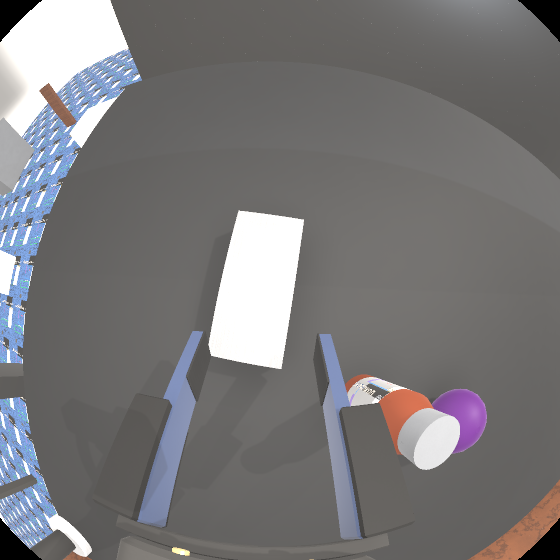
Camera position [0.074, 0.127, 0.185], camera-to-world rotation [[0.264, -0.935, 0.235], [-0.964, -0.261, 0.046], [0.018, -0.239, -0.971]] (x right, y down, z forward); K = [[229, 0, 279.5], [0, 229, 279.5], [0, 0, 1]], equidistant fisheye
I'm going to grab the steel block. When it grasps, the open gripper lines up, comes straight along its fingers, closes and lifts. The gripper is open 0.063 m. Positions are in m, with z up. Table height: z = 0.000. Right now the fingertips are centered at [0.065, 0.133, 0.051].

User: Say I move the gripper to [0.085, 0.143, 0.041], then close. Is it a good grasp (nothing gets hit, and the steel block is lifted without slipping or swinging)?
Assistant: No
